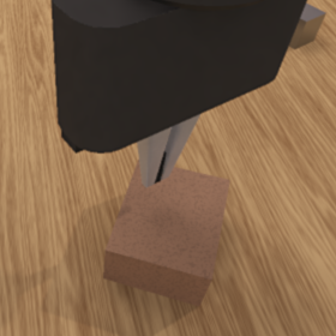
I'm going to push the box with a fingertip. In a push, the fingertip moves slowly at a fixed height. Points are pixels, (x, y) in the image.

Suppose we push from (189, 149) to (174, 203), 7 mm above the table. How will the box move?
It slides along with almost no turn.
